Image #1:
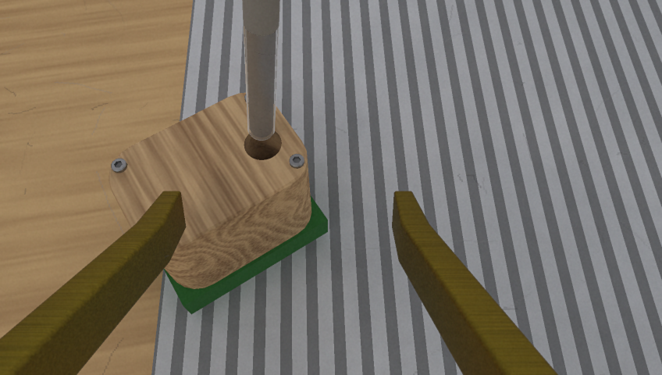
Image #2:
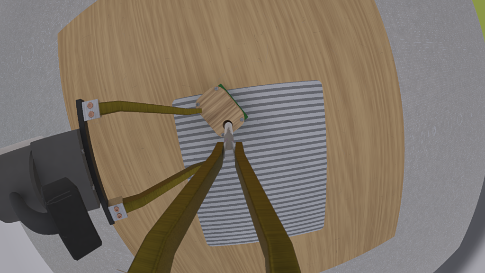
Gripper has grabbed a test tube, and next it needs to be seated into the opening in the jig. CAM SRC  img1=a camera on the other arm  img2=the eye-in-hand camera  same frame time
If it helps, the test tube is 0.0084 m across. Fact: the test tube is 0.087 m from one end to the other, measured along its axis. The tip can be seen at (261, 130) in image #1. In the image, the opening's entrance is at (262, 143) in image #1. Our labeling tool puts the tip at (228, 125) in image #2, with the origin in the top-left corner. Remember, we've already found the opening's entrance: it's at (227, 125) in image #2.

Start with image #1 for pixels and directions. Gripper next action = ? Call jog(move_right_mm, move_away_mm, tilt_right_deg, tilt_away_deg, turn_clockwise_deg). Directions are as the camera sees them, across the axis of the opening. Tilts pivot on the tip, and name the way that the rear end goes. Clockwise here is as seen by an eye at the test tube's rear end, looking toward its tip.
jog(-0.4, -1.3, -7, -1, 0)
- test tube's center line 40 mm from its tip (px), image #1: (261, 33)
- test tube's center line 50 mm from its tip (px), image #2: (228, 139)
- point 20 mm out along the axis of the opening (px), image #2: (226, 127)
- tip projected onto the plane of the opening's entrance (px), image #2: (228, 124)
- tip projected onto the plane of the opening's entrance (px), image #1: (263, 140)
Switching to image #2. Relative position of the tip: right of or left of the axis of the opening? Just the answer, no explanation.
right
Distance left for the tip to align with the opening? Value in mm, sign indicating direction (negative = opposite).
1.4
